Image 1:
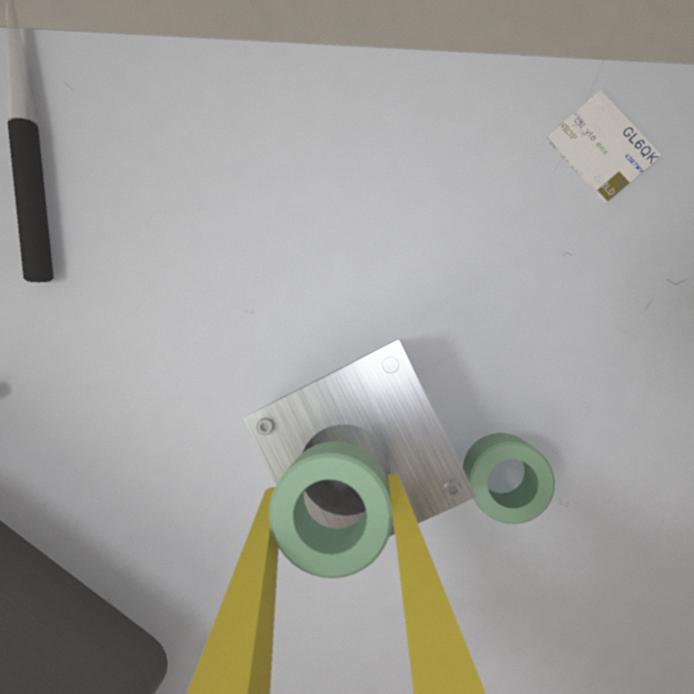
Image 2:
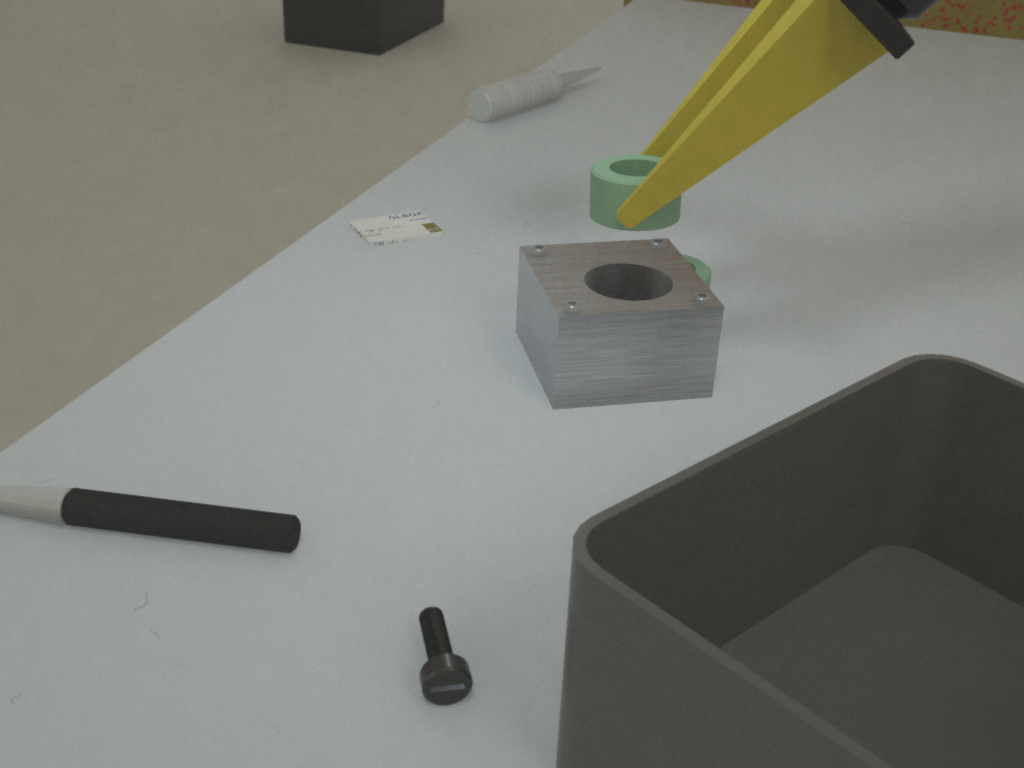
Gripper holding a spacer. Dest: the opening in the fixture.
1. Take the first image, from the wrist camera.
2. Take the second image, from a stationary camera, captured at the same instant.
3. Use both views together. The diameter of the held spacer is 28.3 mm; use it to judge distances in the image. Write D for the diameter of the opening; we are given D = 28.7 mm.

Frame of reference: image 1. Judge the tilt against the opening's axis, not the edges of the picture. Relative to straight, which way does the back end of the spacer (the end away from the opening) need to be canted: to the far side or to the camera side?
Far side

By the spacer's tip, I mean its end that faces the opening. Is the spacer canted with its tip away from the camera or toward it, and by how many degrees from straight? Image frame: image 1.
Tip away from the camera, 3°
